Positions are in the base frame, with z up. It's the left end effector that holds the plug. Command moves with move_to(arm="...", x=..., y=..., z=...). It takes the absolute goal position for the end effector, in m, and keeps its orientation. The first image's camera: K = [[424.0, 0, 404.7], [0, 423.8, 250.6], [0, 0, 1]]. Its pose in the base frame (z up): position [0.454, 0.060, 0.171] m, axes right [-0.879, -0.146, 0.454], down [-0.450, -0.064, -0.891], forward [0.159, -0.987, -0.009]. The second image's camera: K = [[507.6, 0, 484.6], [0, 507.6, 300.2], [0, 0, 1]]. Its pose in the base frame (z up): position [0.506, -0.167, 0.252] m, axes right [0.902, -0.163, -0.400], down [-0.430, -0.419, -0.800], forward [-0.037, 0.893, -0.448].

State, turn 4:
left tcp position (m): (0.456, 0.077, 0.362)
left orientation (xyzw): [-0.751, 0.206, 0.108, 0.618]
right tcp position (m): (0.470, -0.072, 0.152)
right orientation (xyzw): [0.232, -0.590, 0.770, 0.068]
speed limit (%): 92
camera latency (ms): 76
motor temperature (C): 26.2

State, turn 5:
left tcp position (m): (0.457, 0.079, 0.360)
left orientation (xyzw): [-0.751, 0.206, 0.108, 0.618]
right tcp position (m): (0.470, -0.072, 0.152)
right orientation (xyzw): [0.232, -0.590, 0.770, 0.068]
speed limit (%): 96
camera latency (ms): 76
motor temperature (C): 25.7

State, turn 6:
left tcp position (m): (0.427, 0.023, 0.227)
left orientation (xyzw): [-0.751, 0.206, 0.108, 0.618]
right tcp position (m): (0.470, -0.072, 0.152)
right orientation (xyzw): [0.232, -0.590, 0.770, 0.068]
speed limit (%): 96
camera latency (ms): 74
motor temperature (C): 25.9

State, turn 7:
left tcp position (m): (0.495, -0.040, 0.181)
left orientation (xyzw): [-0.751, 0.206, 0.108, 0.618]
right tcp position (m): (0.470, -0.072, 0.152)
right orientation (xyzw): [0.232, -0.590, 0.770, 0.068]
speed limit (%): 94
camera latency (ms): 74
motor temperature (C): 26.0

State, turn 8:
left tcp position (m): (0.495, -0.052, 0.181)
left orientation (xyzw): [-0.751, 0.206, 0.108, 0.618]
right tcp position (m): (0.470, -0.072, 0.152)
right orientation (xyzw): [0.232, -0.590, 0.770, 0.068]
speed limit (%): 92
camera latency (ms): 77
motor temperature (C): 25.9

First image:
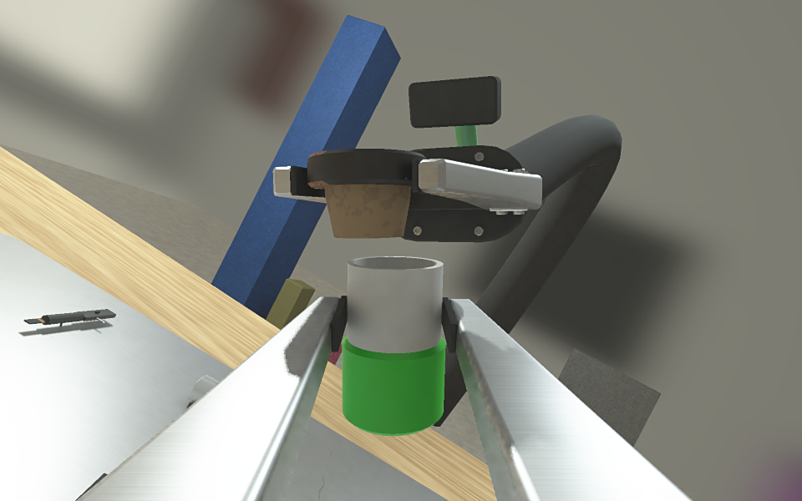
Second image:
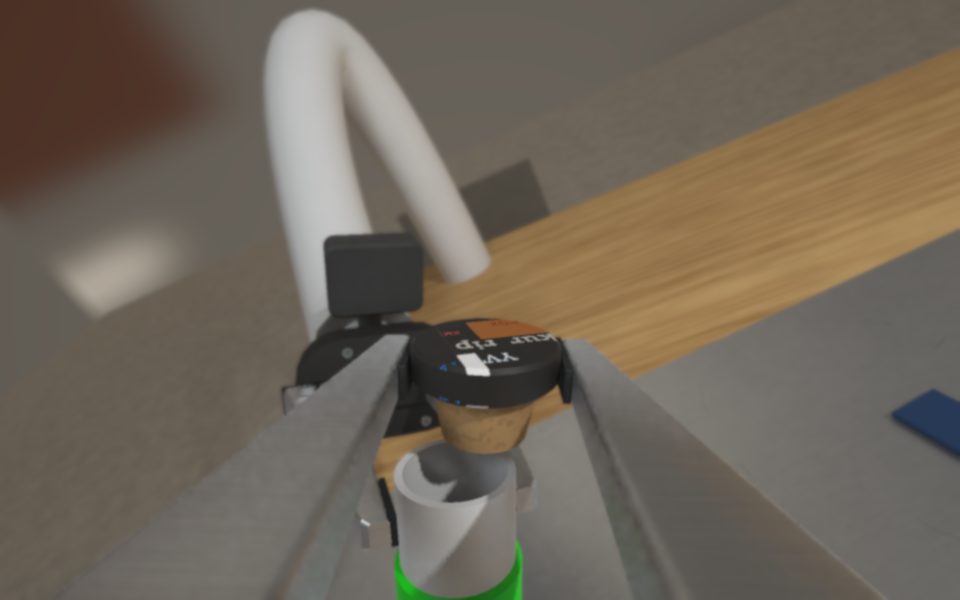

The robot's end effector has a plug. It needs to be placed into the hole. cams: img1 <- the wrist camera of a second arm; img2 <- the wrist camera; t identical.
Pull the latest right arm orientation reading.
[0.232, -0.590, 0.770, 0.068]
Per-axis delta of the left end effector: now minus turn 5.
(0.038, -0.131, -0.179)
